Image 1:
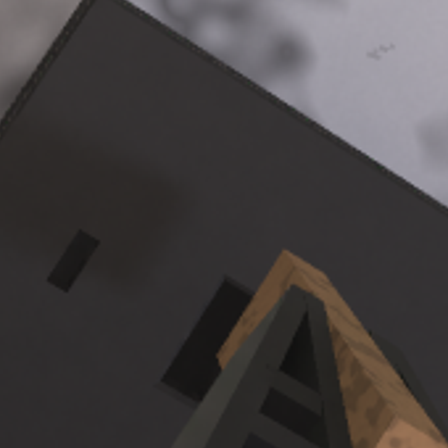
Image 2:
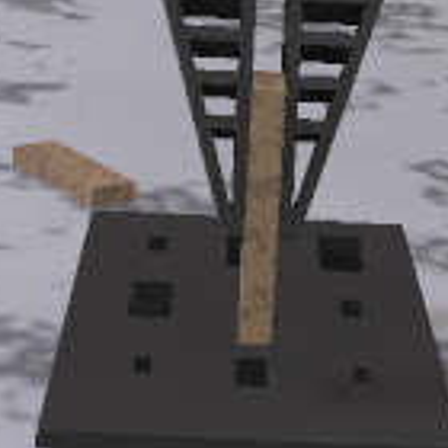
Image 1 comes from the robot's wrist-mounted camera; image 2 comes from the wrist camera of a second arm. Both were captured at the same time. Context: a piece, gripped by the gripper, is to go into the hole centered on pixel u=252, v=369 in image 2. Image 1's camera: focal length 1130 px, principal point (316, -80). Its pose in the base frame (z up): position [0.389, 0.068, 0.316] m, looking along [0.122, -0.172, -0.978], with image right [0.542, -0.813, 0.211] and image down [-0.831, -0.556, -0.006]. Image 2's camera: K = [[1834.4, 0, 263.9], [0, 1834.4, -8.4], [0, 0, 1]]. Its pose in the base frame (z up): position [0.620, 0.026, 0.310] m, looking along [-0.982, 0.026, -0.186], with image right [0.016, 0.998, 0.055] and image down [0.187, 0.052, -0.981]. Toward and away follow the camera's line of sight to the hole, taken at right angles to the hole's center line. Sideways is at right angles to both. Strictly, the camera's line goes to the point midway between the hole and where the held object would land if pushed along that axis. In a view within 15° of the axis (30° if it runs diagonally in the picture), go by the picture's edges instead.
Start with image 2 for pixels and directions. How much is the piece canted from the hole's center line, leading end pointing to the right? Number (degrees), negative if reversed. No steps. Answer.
0
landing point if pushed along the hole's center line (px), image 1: (255, 283)

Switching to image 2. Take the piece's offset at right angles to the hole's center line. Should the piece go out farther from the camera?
Yes

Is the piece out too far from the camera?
No
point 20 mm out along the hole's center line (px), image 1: (242, 431)
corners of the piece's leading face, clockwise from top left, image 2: (238, 314), (269, 316), (270, 344), (238, 343)
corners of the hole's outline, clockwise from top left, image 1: (225, 281), (264, 305), (201, 406), (160, 383)
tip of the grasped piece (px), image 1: (270, 313)
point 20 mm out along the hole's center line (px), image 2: (260, 240)
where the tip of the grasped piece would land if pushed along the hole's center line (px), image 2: (250, 388)
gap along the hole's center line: 9 mm
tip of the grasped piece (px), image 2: (254, 329)
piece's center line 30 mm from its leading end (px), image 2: (265, 127)
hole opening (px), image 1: (213, 344)
